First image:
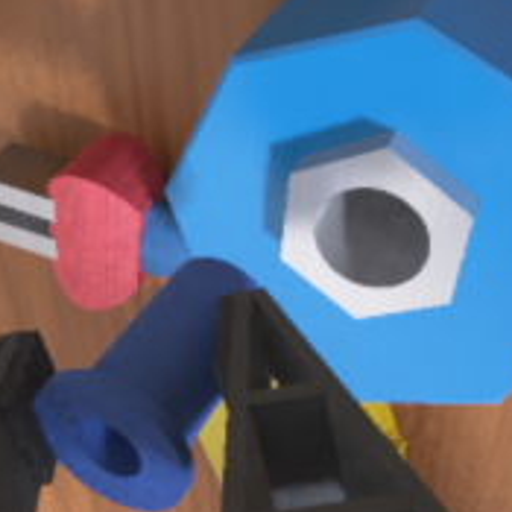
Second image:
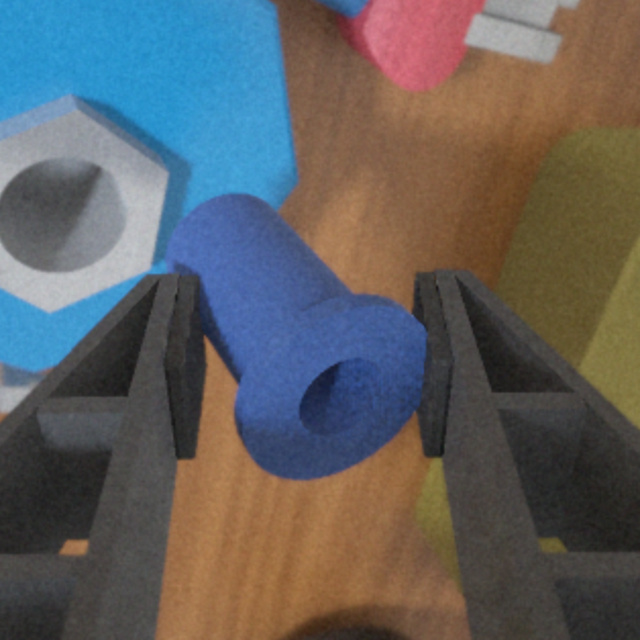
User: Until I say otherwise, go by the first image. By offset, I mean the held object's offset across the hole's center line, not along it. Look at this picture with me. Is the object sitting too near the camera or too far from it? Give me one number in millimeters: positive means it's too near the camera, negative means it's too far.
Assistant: -9.1 mm
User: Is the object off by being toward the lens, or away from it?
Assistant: Away from the lens, 9.1 mm.
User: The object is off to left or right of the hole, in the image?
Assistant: Left
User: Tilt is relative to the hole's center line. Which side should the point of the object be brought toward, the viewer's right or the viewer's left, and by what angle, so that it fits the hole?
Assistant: The viewer's left, 4.7°
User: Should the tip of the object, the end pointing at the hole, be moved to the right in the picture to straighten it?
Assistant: No
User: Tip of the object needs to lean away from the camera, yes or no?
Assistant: Yes
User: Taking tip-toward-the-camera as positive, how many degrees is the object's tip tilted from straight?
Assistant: 3.1 degrees
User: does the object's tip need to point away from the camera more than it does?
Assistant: yes
